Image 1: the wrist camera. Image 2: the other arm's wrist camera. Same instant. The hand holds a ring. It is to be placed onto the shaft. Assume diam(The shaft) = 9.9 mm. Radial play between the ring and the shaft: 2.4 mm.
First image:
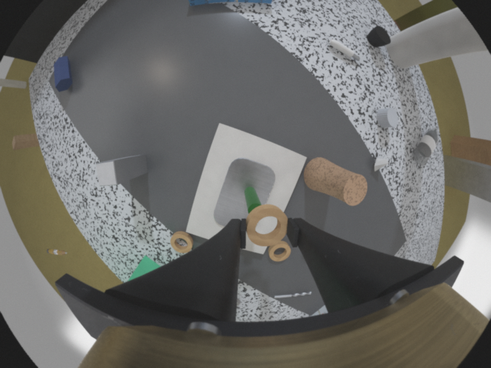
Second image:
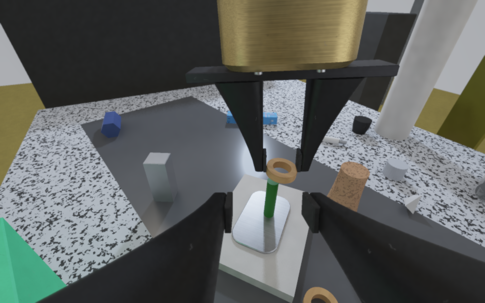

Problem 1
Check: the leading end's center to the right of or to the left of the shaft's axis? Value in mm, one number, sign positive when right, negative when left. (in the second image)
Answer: 4.9
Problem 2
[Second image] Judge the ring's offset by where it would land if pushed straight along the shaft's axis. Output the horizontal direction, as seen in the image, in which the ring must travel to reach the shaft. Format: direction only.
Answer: left
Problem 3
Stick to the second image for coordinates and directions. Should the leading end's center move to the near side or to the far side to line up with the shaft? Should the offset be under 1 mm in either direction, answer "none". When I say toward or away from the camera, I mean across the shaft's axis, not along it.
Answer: Far side
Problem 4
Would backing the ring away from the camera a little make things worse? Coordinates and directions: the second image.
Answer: No
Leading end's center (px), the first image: [265, 223]
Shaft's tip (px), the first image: [255, 210]
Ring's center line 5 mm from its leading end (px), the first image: [267, 227]
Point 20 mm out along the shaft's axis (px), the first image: [260, 225]
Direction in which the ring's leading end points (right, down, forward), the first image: [-0.16, -0.25, 0.96]
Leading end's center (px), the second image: [280, 173]
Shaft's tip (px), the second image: [273, 181]
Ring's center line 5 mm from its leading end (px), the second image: [281, 168]
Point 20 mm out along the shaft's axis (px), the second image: [275, 161]
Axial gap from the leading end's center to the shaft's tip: 11.5 mm
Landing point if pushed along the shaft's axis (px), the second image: [278, 184]
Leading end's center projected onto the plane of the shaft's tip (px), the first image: [262, 215]
